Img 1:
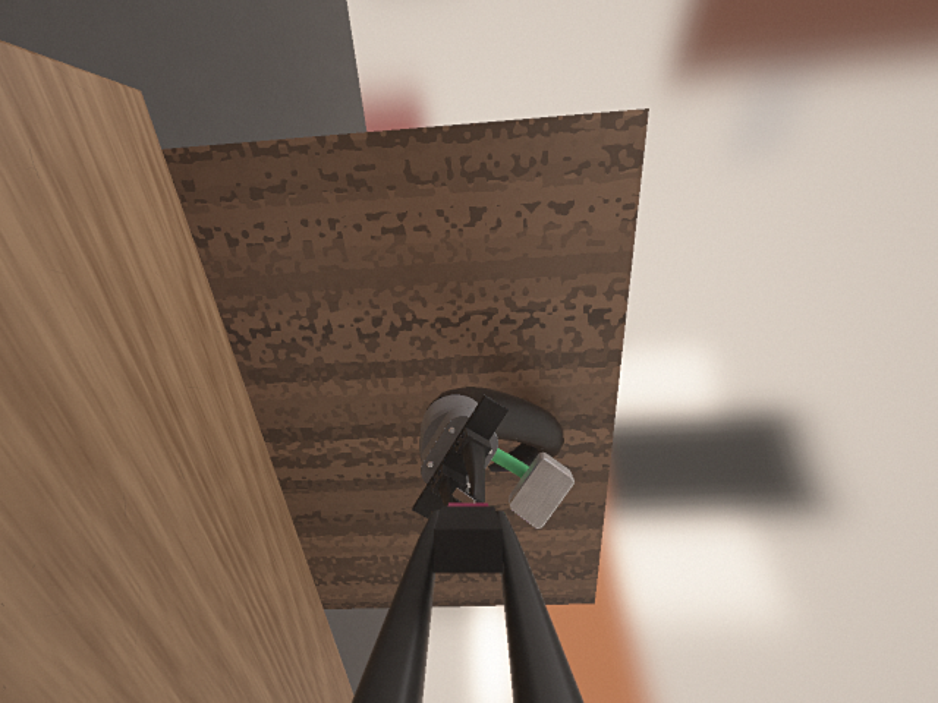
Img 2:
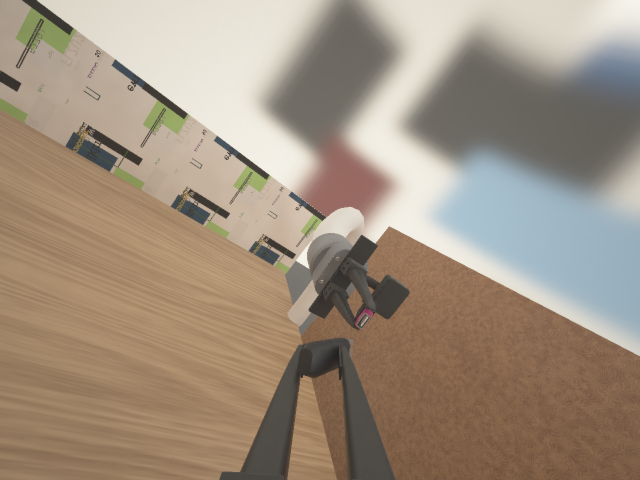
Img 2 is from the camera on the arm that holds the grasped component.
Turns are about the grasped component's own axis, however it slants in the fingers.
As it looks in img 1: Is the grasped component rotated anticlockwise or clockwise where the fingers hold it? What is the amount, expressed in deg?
Anticlockwise, 6.8 degrees
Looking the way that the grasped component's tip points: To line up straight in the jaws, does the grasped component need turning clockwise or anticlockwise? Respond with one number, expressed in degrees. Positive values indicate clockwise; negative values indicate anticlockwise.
-6.8
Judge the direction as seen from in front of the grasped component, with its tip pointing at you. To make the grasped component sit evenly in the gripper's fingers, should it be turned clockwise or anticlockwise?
Clockwise
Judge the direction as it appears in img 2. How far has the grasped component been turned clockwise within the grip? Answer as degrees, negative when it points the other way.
+6.8
